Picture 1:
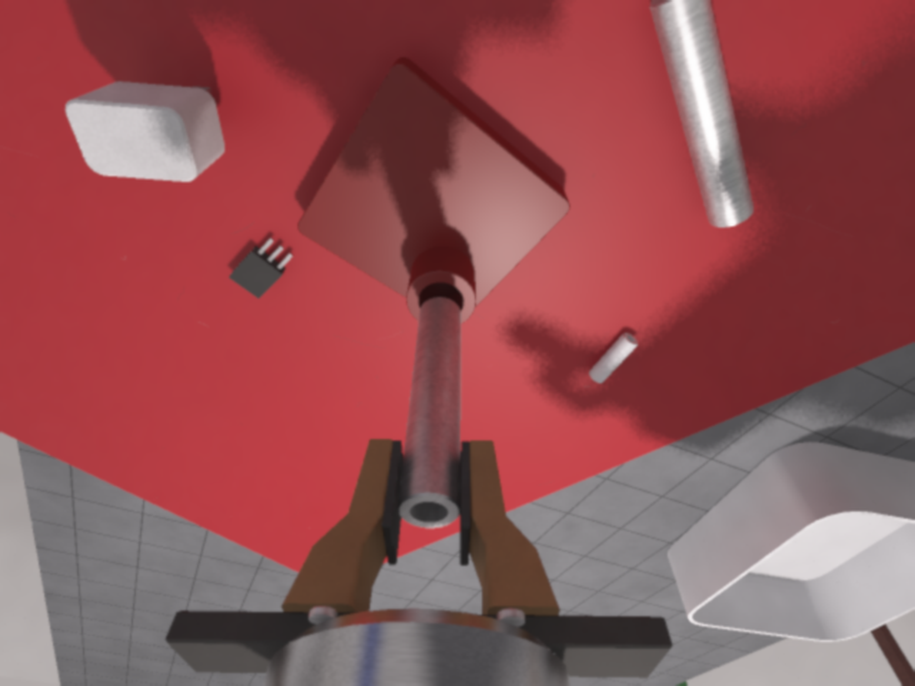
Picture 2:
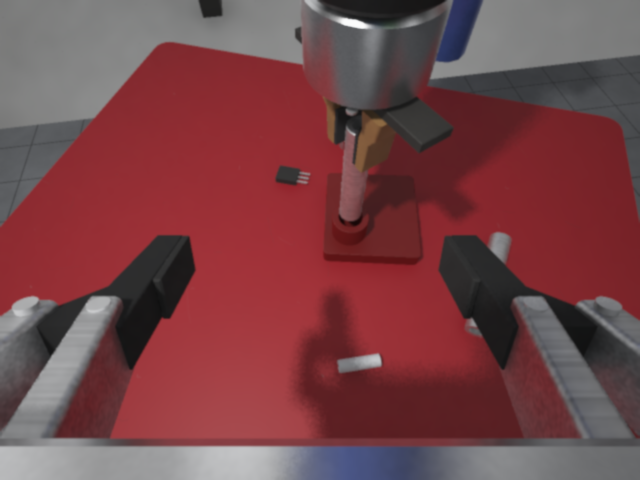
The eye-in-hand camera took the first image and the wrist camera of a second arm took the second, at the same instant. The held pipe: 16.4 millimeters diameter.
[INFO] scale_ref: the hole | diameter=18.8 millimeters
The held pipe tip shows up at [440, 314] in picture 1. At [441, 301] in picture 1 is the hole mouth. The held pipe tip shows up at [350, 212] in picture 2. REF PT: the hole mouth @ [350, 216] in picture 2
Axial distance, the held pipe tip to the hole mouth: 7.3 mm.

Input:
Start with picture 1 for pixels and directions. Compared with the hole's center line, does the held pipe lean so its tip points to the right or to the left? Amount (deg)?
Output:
0.6° left
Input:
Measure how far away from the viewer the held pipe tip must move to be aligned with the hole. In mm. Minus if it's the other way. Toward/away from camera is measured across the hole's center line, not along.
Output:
-1.0
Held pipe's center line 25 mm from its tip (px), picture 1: [437, 356]
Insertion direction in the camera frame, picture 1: [0.02, -0.64, 0.77]
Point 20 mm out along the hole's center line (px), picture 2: [352, 201]
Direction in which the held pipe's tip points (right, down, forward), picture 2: [0.01, 0.50, 0.86]
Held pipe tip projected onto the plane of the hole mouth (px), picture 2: [349, 217]
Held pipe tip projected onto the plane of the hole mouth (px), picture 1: [440, 303]
